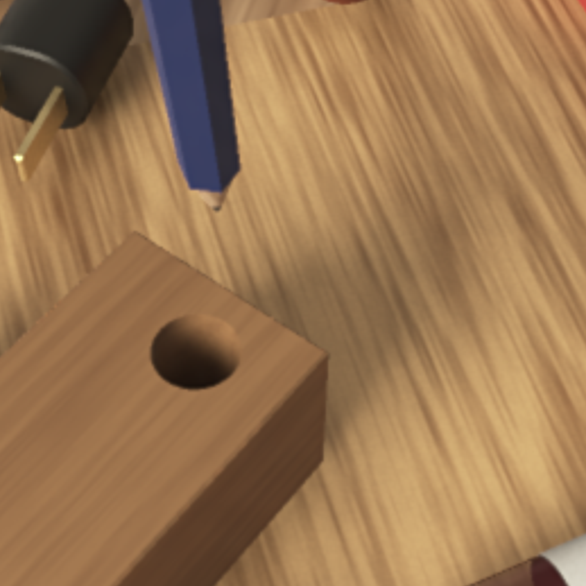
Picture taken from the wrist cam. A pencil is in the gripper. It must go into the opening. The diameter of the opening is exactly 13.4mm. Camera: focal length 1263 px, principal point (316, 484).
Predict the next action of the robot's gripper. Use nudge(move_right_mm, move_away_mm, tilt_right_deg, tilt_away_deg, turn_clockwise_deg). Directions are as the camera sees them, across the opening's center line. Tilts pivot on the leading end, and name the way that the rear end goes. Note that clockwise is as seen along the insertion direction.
nudge(-4.8, -17.4, 3, 15, 0)
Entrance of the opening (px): (196, 351)
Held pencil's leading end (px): (217, 209)
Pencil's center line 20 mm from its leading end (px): (205, 141)
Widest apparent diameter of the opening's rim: 92 px
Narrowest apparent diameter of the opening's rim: 75 px
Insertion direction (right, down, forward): [-0.02, 0.48, 0.88]
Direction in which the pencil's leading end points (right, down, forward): [0.00, 0.23, 0.97]
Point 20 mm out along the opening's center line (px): (186, 265)
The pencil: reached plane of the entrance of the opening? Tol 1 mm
No
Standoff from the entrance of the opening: 10.5 mm
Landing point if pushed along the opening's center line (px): (220, 255)
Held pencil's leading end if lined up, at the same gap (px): (191, 308)
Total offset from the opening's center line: 18.0 mm
